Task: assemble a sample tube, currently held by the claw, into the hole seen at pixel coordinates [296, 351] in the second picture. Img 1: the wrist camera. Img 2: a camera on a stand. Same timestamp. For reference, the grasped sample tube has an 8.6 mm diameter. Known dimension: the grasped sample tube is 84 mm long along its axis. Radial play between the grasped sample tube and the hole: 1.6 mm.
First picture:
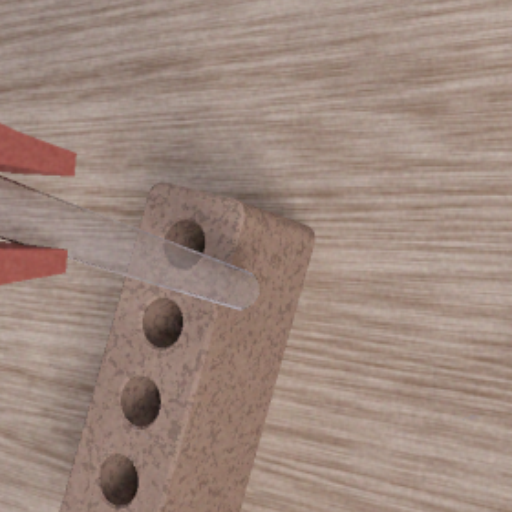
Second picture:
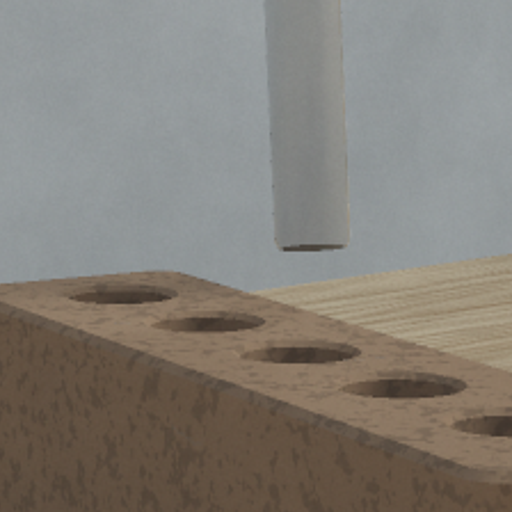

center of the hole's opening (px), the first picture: (138, 401)
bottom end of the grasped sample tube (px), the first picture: (243, 290)
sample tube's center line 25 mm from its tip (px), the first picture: (179, 268)
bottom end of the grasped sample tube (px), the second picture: (312, 247)
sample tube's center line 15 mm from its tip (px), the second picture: (307, 115)
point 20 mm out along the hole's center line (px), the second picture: (298, 154)
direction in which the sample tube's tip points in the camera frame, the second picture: [0.04, 1.00, 0.06]
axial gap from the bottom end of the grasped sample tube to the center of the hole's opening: 0.4 cm
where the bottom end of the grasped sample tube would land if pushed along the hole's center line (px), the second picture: (312, 286)
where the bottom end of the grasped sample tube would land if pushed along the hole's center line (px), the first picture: (252, 292)

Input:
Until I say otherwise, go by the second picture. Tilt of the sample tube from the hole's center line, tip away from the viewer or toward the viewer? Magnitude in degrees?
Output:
3 degrees toward

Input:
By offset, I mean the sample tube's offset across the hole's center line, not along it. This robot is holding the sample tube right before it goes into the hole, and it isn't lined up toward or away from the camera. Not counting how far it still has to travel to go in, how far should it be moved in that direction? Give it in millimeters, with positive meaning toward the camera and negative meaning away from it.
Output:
+39 mm

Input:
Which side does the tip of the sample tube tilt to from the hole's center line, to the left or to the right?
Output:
right

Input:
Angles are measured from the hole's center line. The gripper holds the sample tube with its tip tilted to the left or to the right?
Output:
The tip is tilted to the right.
